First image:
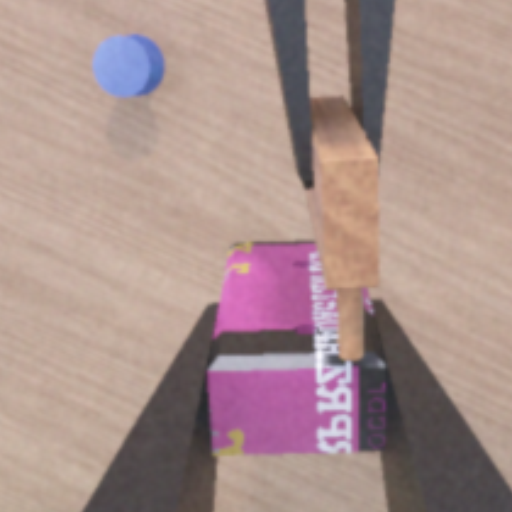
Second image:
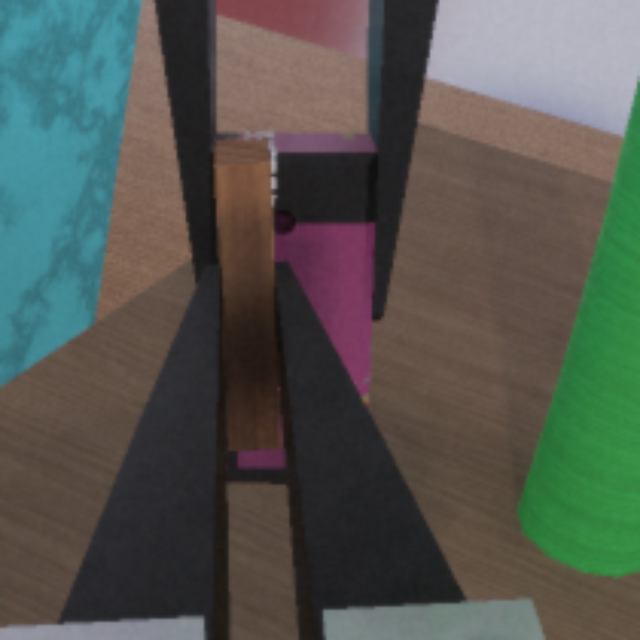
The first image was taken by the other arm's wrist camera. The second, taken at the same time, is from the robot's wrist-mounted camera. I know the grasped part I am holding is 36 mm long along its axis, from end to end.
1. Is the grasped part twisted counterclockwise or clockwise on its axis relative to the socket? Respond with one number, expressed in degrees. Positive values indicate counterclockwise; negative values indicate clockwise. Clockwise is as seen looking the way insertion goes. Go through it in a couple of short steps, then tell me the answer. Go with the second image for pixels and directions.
Across its leading end, its midline runs from x=236, y=249 to x=258, y=248
Matched to the socket, that would run from x=236, y=249 to x=258, y=249
So it's rolled about 2° counterclockwise
Final answer: 2
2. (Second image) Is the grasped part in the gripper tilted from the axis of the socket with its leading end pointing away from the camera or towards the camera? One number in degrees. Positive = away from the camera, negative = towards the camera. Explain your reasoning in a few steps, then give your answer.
Leading end at x=247, y=249
30 mm back along its center line: x=248, y=301
If it were straight, that would be at x=244, y=307
The difference has a component of 6.0 px towards the camera
At about 5.89 px/mm, that's 6.0 / 5.89 = 1.0 mm
Its back end leans asin(1.0 / 30) = 2° that way, so its leading end points away from the camera
Final answer: 2
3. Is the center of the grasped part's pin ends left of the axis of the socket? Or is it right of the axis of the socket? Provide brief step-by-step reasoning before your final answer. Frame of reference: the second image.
Leading end at x=247, y=249, socket at x=281, y=314
Gap along the axis ≈ 0.8 mm
Pushed straight in, it lands at x=247, y=247
Its miss has a component of 34.7 px left
Scale that way ≈ 5.39 px/mm
Offset = 34.7 / 5.39 = 6.4 mm
Final answer: Left
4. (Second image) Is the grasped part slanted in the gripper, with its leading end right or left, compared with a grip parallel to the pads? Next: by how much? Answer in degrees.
0°
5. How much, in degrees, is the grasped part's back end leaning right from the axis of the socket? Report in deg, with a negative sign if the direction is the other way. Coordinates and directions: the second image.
1
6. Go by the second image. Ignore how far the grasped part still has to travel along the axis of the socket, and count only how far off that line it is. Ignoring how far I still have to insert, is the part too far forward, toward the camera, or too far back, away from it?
It's too far forward.
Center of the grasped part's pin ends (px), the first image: x=340, y=313
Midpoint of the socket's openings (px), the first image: x=304, y=293
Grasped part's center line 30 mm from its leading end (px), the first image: x=335, y=155
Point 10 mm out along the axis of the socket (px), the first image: x=303, y=245
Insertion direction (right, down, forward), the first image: [0.03, 0.93, 0.35]
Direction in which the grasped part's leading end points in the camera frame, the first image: [0.05, 0.92, 0.39]
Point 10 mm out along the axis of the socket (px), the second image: x=282, y=334
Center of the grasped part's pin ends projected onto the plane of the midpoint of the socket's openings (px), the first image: x=340, y=317
